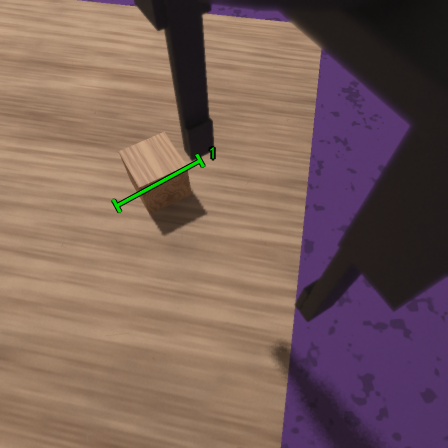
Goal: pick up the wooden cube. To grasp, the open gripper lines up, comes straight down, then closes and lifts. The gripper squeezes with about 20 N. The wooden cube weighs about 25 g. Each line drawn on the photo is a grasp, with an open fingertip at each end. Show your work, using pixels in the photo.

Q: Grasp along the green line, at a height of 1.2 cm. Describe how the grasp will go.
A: Open fingertips: [116, 205] and [200, 160]
Way in: clear.
The fingers overlap it by 2.2 cm from their tips.
Width at the pads: 3.4 cm
Once gripped, the pads press on it head-on.
Weight: about 25 g
Center of mass: [156, 173], 0.4 cm horizontally from the middle of where it's gripped
The pads can hold that.
Answer: It's held firmly, and lifts cleanly.
